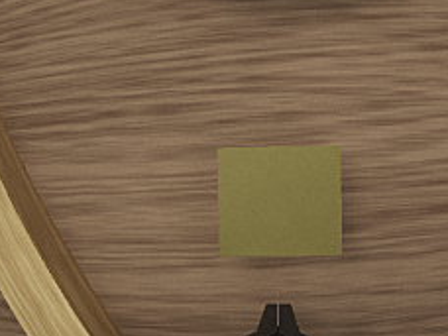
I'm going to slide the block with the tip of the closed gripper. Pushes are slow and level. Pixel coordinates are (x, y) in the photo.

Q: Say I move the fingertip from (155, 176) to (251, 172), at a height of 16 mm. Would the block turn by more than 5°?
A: Yes.
